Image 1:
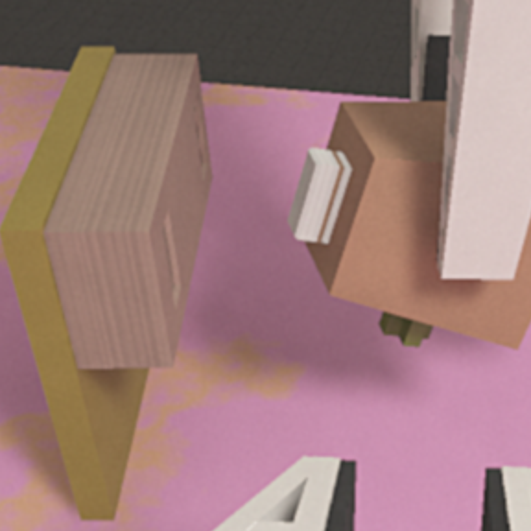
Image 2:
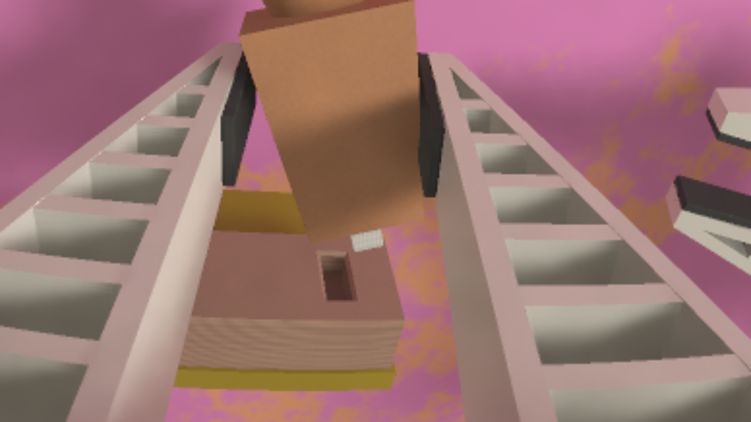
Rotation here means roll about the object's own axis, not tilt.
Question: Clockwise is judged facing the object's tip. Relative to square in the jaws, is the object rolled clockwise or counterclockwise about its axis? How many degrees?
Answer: clockwise, 6 degrees

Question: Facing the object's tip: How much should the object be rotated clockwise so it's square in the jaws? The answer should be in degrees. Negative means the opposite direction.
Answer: -6
